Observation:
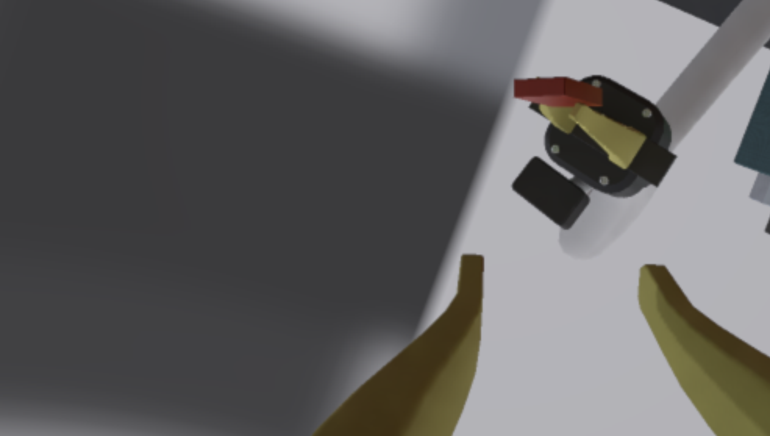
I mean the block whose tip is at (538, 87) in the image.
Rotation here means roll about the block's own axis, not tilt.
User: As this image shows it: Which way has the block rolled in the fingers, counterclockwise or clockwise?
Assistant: counterclockwise
